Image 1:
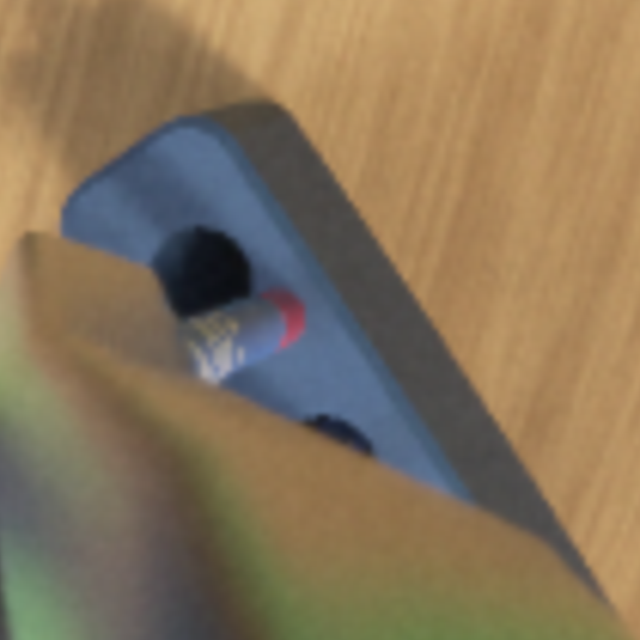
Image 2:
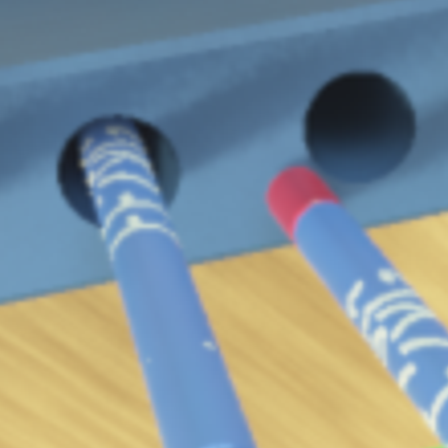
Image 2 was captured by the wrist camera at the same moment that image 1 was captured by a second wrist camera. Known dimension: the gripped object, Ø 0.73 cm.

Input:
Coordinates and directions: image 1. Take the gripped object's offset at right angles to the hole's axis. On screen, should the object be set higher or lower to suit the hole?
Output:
higher
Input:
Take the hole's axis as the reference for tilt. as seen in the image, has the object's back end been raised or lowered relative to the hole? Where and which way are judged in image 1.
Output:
it's been raised.
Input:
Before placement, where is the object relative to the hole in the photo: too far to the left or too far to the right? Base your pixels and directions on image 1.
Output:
It's too far to the right.
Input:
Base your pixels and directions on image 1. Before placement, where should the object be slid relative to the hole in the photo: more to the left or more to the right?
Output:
It should be slid more to the left.
